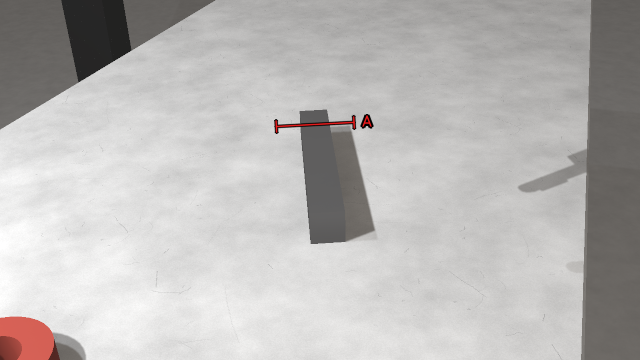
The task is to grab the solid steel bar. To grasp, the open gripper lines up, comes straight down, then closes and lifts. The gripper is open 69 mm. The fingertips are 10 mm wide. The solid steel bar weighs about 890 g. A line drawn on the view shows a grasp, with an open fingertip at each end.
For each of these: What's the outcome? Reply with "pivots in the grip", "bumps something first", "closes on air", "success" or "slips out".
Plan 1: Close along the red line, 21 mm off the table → pivots in the grip
